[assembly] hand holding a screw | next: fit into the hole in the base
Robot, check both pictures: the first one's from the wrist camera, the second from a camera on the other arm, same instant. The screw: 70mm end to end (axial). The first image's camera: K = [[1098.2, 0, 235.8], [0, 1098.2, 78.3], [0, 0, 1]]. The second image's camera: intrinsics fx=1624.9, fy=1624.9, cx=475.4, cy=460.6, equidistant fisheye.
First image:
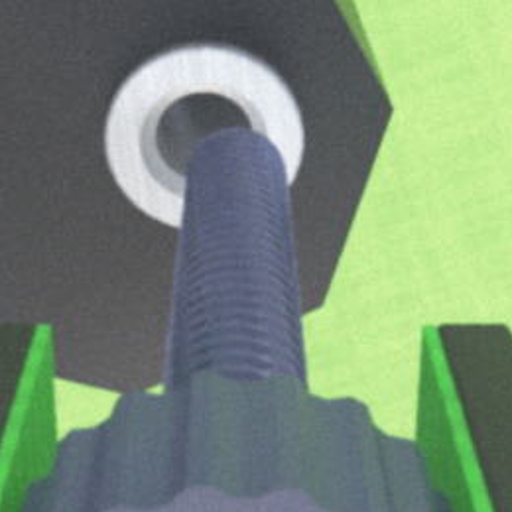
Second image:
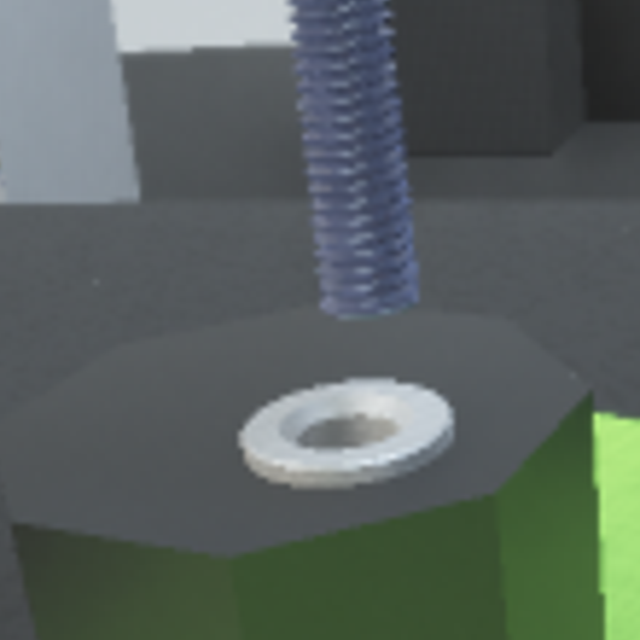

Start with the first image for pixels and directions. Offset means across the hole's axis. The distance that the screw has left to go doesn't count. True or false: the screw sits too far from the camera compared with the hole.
False

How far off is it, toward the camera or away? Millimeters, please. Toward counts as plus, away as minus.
+3.1 mm

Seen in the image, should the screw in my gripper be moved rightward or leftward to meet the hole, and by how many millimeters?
Leftward, 4.1 mm
